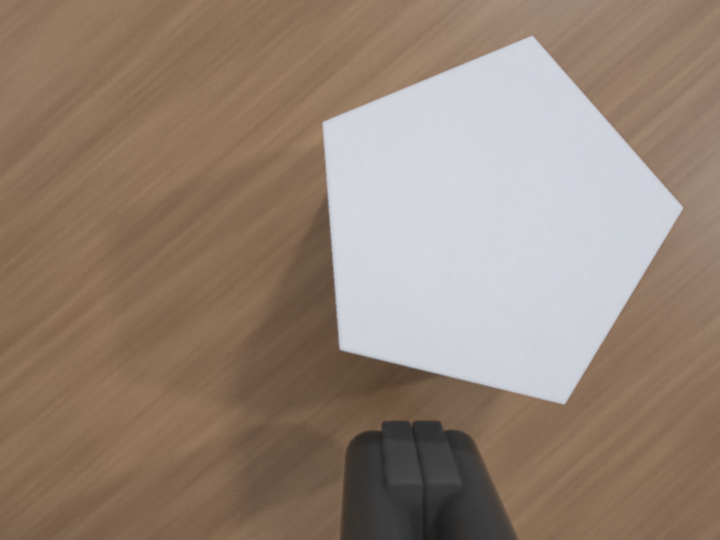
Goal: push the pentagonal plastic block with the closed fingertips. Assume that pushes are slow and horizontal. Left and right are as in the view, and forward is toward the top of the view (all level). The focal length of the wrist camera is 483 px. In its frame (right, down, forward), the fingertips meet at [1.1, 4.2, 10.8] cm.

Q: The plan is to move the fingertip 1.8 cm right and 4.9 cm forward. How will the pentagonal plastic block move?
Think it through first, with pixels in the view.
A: The push goes from [411, 457] to [491, 237].
In the view, it goes mostly up.
The center of mass is at [463, 234].
The push's line passes right of the center of mass.
Pushing up, right of the center of mass, turns it counterclockwise.
Answer: It slides, and turns counterclockwise by about 20° (seen from above).

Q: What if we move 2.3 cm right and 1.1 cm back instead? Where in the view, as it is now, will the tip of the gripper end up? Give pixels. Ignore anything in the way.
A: [515, 505]

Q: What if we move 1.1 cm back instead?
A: [411, 505]
